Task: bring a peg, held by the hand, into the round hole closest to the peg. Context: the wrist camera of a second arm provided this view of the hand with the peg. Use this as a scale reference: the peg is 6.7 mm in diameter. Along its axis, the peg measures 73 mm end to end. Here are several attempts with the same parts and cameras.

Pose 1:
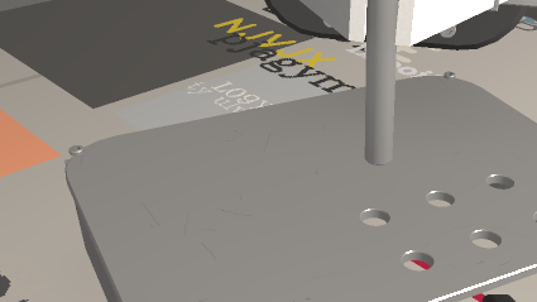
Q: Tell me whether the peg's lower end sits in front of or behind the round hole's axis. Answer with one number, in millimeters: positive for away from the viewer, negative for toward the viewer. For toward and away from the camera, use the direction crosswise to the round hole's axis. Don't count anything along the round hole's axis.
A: 4.1
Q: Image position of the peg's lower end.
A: (378, 159)
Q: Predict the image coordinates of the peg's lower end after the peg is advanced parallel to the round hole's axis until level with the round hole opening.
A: (375, 208)
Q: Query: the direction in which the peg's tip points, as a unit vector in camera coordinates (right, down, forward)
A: [0.00, 0.79, 0.62]

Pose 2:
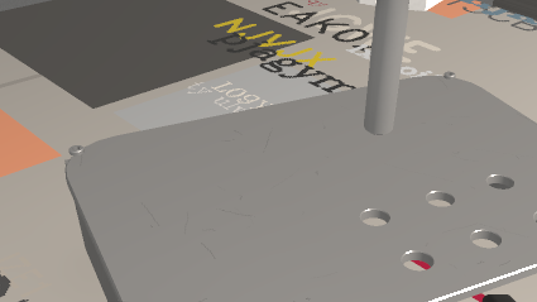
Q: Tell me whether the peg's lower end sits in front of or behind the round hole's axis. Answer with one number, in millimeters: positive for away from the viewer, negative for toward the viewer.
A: -2.4
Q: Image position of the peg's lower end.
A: (378, 127)
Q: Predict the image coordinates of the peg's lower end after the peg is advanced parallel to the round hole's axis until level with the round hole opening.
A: (372, 222)
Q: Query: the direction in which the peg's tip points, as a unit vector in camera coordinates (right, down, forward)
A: [-0.07, 0.70, 0.71]

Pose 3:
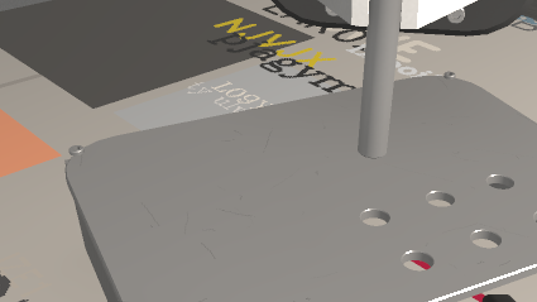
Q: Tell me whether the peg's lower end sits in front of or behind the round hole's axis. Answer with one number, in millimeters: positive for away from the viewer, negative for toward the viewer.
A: -3.3
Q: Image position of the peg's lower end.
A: (371, 151)
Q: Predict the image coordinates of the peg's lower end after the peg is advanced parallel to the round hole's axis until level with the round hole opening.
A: (367, 224)
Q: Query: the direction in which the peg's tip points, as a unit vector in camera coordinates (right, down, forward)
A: [-0.07, 0.79, 0.61]

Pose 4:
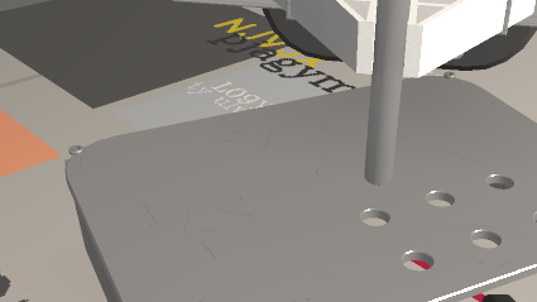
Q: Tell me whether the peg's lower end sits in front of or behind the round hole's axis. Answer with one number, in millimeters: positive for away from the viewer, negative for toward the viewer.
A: 1.4
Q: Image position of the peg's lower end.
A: (377, 177)
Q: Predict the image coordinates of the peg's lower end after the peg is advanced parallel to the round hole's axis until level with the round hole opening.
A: (375, 213)
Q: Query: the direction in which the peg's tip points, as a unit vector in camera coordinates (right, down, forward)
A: [-0.05, 0.71, 0.70]
